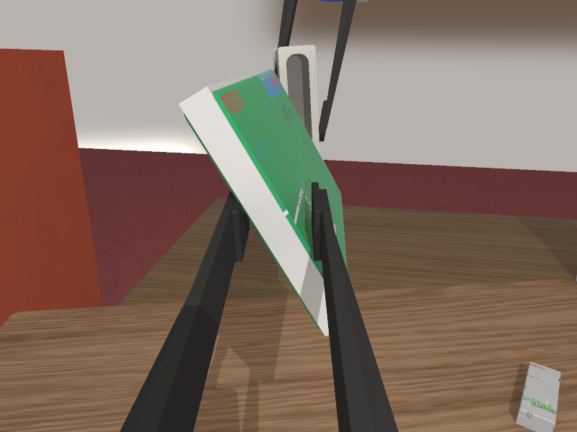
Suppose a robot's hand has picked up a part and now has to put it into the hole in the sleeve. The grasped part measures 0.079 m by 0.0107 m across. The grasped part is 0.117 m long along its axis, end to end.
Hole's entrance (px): (301, 131)
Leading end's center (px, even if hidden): (300, 139)
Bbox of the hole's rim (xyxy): [286, 53, 314, 201]
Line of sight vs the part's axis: 12 degrees
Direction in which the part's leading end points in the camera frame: [0.09, -0.37, 0.92]
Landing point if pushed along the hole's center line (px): (299, 136)
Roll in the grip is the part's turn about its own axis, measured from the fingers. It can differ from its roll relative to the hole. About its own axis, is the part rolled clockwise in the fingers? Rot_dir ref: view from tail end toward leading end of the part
No
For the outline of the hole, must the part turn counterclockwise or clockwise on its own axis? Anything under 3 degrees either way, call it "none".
Clockwise
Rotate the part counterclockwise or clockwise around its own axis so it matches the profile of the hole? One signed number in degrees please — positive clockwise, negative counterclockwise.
26
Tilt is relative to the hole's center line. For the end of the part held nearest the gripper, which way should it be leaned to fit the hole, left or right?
right
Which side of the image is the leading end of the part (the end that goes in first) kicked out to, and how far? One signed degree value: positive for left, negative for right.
-9°
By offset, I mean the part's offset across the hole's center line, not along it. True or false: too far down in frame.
True
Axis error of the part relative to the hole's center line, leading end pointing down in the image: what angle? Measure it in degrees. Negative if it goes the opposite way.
-2
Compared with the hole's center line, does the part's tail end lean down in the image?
Yes
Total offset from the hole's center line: 3 mm
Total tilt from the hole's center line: 9 degrees
